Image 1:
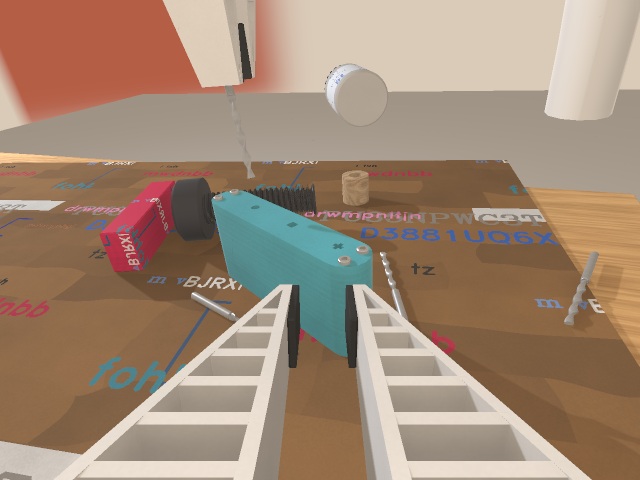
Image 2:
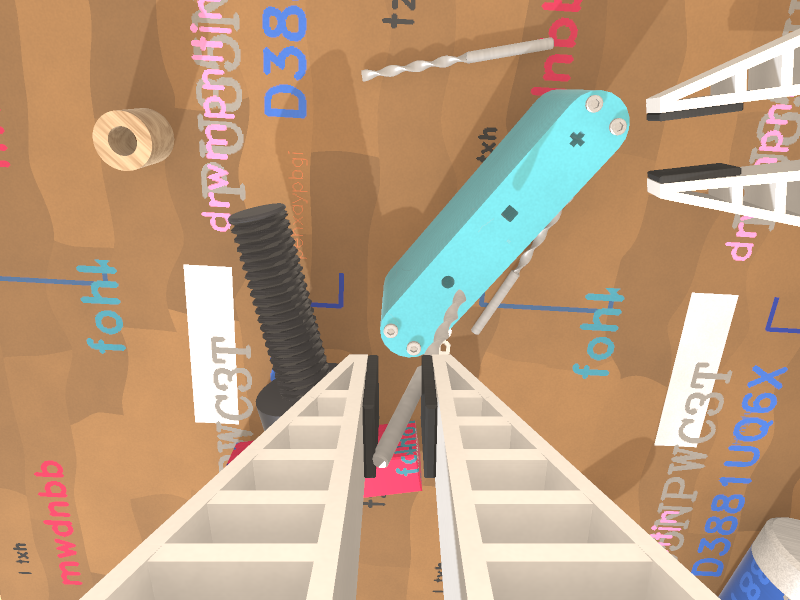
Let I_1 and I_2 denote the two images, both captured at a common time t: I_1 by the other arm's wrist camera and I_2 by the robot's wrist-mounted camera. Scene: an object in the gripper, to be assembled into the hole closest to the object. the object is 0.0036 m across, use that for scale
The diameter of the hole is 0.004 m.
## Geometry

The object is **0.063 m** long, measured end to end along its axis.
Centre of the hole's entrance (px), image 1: (255, 207)
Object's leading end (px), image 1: (251, 177)
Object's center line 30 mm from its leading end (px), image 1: (233, 107)
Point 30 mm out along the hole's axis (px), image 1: (244, 142)
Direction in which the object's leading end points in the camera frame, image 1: [0.22, 0.96, 0.16]
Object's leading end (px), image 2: (461, 294)
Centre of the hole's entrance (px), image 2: (447, 282)
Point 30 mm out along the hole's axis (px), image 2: (457, 319)
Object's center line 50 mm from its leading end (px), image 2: (402, 416)
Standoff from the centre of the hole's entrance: 15.2 mm
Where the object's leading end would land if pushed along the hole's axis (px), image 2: (456, 277)
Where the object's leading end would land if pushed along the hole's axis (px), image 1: (257, 209)
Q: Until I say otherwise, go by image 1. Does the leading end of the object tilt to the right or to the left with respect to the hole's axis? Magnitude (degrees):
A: Right, 4°
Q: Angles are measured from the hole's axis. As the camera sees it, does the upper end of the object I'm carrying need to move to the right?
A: Yes
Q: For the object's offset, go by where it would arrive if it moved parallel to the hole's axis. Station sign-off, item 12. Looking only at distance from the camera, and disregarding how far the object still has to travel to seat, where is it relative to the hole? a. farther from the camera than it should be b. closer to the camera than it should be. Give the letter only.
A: b
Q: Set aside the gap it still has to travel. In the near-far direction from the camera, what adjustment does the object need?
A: Move it farther from the camera.
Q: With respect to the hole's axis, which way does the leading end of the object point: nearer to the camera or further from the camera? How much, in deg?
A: Nearer, 22°
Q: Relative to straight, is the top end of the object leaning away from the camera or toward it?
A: It leans 22 degrees away from the camera.
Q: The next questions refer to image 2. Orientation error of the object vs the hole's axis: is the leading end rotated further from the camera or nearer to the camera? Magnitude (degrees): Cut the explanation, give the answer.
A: Nearer, 6°
